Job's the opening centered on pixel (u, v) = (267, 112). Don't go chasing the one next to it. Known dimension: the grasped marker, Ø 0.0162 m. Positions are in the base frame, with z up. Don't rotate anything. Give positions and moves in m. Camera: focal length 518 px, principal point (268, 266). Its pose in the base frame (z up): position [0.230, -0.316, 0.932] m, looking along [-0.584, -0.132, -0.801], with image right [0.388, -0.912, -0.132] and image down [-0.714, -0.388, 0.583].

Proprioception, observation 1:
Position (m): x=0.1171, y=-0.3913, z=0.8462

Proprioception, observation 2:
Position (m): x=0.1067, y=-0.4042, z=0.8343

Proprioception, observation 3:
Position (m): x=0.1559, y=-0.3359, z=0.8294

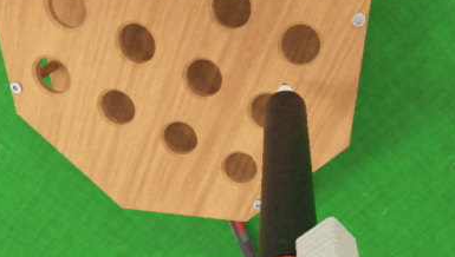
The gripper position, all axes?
x=0.1559, y=-0.3359, z=0.8294

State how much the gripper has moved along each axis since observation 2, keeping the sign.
x=0.0492, y=0.0683, z=-0.0049

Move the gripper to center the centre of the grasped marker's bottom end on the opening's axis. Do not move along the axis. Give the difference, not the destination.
x=-0.0173, y=0.0018, z=0.0000
